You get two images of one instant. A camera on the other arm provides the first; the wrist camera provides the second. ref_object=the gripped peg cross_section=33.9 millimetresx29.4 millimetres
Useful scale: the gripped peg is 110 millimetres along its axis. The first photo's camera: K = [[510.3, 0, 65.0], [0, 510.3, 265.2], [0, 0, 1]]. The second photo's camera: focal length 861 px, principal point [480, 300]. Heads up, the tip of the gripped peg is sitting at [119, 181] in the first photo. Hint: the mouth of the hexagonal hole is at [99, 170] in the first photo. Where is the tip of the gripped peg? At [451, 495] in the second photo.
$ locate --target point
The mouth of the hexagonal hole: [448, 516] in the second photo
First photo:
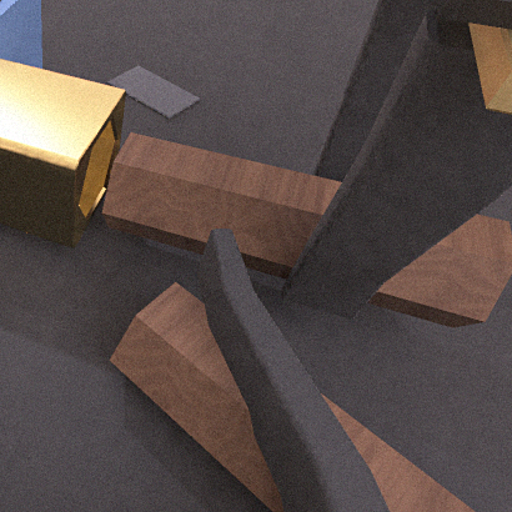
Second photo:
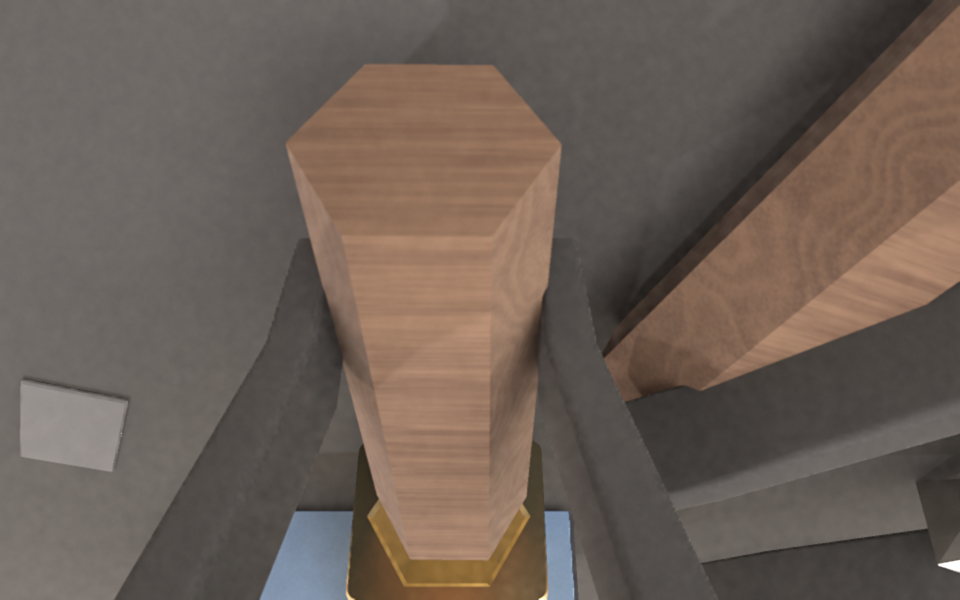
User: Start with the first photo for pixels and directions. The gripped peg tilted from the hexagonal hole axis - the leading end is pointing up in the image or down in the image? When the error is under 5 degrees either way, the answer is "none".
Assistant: none
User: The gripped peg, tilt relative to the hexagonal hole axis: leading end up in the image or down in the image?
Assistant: Down
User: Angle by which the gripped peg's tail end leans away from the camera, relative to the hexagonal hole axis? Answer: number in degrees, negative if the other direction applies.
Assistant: -1
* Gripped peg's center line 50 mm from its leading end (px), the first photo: [266, 220]
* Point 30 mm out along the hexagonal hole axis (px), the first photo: [183, 195]
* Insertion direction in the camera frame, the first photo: [-0.92, -0.32, 0.24]
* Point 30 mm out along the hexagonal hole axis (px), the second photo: [444, 456]
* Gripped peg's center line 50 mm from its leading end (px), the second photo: [442, 387]
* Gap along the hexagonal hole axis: 7.7 mm
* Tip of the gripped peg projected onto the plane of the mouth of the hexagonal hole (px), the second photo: [452, 509]
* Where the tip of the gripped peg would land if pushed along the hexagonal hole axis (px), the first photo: [98, 175]
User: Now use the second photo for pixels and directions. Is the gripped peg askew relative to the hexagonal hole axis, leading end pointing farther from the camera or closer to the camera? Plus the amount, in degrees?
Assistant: Farther, 2 degrees
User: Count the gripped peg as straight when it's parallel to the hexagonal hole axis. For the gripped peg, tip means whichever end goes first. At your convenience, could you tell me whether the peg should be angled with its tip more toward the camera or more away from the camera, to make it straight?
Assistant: Toward
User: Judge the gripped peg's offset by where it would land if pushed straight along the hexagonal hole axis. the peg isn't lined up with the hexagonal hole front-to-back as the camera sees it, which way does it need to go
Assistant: forward, toward the camera
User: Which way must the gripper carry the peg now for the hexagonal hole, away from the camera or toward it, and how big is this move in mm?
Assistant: Toward the camera, 1.5 mm.
